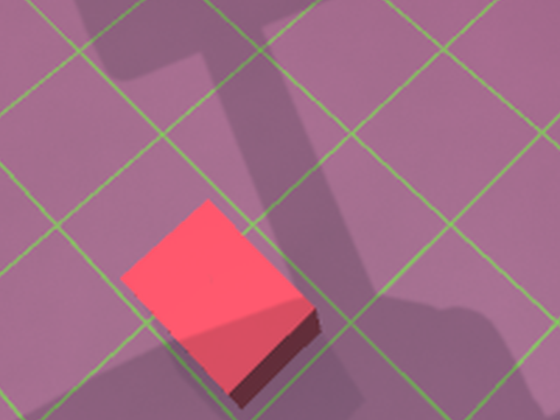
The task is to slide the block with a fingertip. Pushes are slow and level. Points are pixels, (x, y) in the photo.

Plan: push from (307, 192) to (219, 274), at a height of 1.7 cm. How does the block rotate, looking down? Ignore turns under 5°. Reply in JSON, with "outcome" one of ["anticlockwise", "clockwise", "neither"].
{"outcome": "anticlockwise"}
